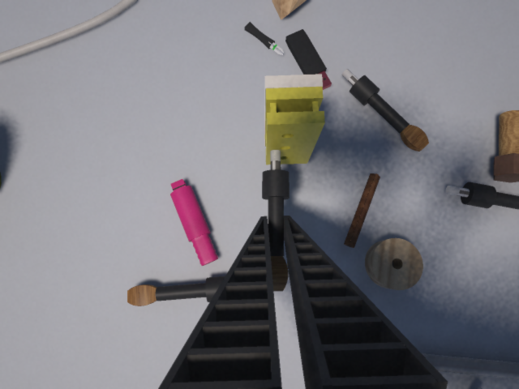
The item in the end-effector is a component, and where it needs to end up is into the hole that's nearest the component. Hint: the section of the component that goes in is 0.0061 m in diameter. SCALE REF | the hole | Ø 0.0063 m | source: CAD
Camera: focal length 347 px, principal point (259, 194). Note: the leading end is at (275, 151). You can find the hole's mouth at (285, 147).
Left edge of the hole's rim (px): (280, 148)
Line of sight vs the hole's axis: 71°
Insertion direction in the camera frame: [-0.03, -0.98, 0.20]
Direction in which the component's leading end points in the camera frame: [0.00, -0.99, 0.17]
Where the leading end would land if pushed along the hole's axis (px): (275, 149)
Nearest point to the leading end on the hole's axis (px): (285, 150)
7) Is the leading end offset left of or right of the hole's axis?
Left
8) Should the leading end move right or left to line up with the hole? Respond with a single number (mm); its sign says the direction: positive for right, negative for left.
5.9
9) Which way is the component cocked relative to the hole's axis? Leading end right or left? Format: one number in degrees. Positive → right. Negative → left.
2
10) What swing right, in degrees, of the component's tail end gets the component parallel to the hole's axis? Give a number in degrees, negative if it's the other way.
2
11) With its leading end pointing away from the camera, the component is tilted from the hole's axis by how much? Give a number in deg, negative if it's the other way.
-2
